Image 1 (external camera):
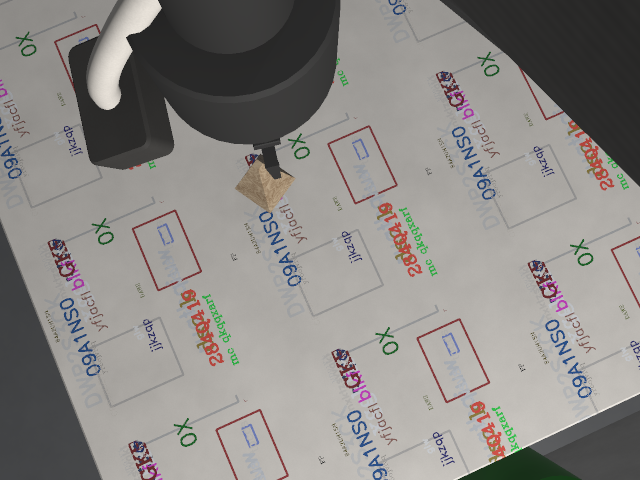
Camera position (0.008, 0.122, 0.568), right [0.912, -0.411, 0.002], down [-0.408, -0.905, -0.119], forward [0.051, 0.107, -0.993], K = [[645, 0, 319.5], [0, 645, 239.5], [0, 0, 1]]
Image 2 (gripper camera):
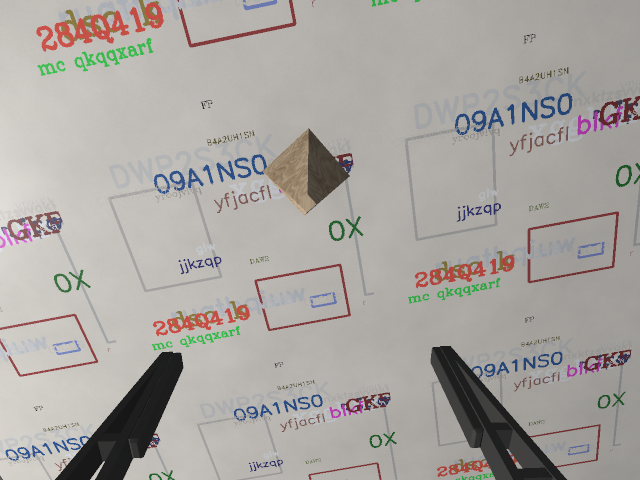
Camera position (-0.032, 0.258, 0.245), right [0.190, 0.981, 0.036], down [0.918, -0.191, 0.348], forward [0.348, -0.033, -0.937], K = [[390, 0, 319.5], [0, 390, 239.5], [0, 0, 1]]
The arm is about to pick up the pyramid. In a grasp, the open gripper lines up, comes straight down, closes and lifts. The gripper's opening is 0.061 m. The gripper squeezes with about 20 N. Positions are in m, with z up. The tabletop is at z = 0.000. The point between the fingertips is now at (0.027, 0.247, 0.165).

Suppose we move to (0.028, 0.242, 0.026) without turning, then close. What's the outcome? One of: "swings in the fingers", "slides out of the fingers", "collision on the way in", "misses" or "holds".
slides out of the fingers

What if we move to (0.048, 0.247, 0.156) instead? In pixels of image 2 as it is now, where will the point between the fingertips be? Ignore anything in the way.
(322, 393)

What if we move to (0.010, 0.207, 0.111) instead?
(191, 245)
